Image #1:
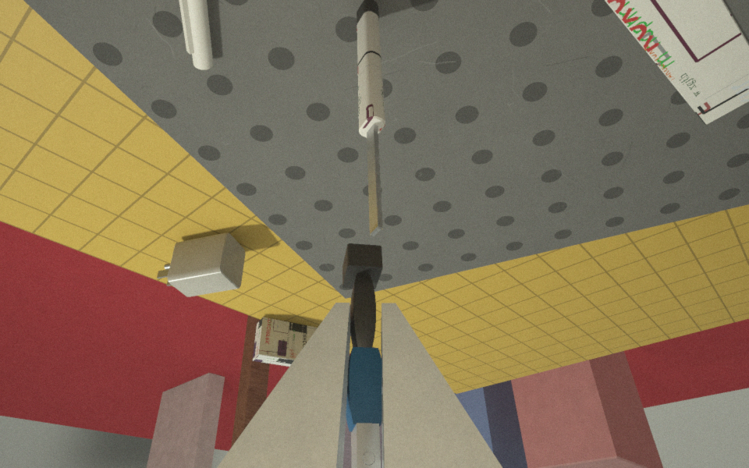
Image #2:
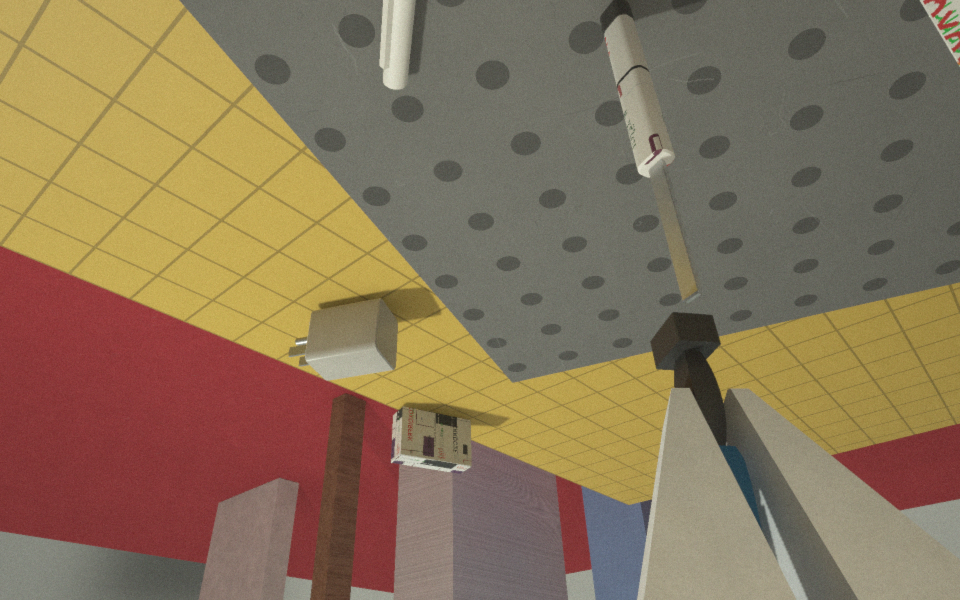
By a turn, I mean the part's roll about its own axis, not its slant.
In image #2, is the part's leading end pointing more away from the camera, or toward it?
Away

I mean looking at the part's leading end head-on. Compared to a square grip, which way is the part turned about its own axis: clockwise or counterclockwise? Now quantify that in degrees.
Counterclockwise, 9°
